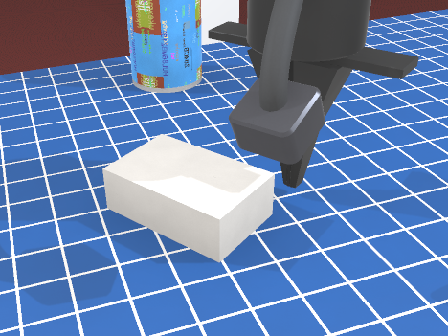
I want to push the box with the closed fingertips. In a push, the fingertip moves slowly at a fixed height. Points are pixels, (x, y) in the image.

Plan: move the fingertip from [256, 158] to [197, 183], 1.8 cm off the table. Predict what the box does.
It slides along with almost no turn.
